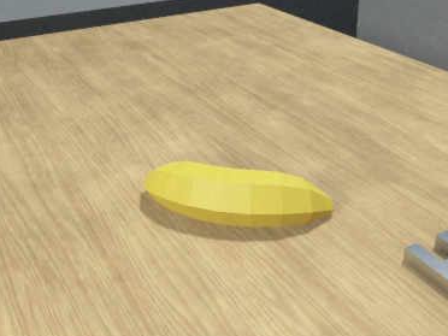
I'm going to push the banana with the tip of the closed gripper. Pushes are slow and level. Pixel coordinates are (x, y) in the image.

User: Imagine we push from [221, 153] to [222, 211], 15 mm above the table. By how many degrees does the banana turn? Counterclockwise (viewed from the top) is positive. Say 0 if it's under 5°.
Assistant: 43
